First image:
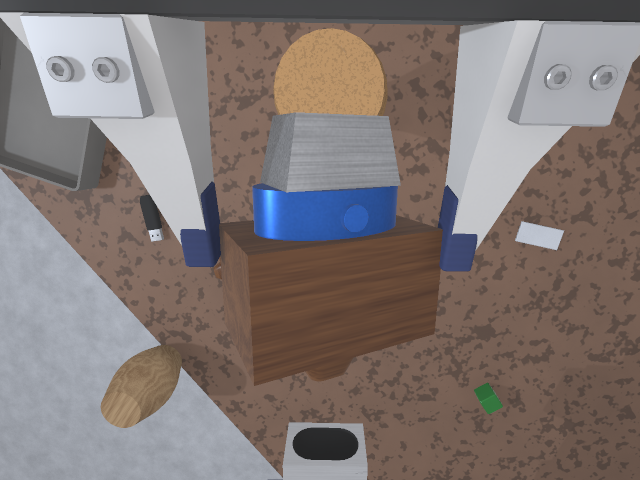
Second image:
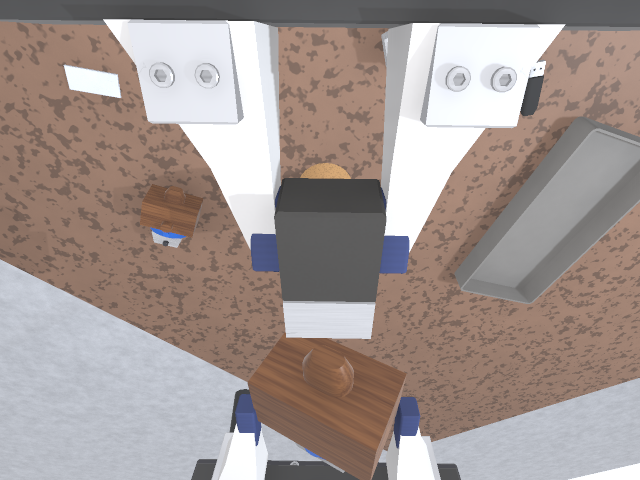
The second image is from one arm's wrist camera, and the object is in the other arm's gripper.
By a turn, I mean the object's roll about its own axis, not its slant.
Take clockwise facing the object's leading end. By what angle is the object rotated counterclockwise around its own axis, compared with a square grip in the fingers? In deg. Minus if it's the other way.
-27
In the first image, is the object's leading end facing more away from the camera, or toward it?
Away
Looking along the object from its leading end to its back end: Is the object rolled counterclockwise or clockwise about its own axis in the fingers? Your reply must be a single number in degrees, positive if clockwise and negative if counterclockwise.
+27
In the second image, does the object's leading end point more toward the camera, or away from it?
Toward
